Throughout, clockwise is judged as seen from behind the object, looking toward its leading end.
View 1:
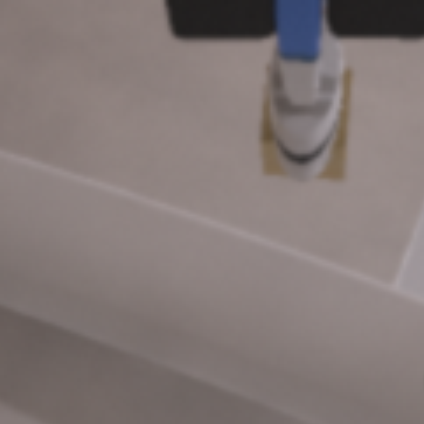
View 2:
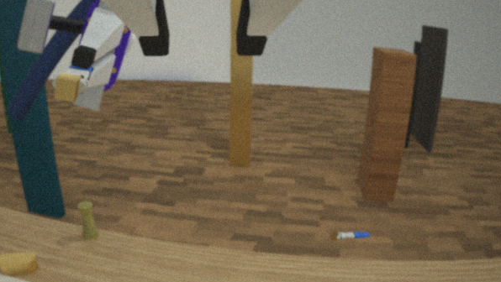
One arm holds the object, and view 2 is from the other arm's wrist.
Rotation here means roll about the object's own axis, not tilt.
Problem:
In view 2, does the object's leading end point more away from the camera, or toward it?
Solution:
Toward
